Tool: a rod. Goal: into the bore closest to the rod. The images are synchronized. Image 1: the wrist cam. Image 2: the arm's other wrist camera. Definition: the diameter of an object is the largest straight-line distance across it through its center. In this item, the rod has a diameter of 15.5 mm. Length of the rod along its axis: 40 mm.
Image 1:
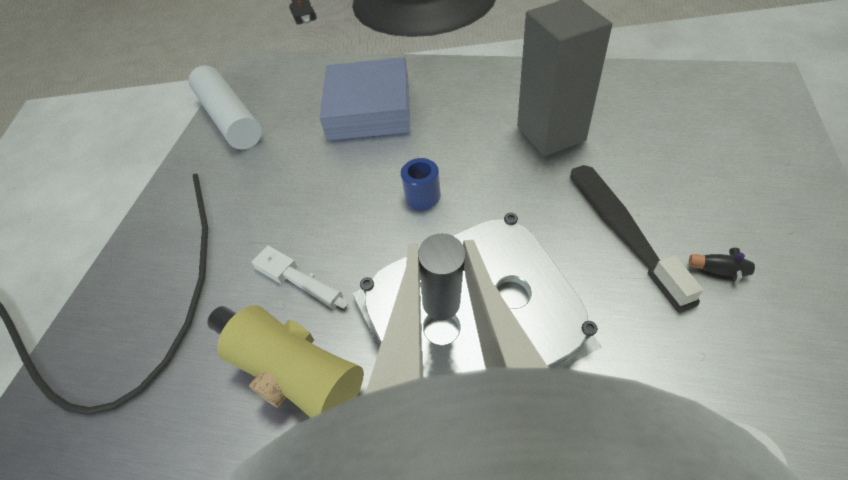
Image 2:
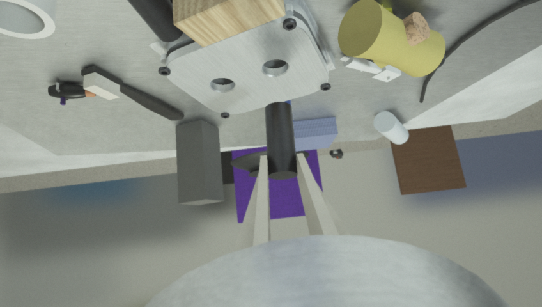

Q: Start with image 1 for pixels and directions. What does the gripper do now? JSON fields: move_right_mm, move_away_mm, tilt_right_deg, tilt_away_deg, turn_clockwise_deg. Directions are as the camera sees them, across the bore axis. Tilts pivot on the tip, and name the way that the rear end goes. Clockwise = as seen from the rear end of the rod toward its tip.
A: {"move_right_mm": 0.1, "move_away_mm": 0.1, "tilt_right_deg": 0, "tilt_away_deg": 0, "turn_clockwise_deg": 0}
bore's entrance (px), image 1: [441, 326]
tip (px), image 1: [441, 302]
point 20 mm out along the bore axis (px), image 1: [441, 308]
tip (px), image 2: [278, 108]
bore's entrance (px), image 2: [275, 68]
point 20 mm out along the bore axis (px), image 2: [277, 97]
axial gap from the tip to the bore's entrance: 27.0 mm
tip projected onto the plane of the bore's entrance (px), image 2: [275, 68]
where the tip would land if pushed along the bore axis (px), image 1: [441, 326]
